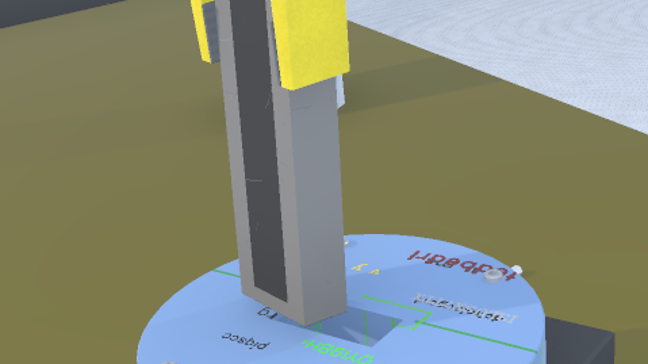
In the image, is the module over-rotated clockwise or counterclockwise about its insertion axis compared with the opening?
clockwise
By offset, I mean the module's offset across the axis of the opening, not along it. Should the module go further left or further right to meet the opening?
right
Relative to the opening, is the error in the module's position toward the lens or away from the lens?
Away from the lens
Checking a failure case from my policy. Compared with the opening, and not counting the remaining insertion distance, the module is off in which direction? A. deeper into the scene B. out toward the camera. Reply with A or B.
A
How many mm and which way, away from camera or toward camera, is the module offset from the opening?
4.9 mm away from the camera.
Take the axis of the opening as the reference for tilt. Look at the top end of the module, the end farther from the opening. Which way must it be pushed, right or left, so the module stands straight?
Left
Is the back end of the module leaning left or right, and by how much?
Right, 3°
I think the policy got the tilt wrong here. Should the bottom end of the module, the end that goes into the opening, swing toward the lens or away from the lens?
away
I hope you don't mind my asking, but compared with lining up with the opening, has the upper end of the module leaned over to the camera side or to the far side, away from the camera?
Far side
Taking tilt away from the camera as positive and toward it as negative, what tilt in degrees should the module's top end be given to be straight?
-5°
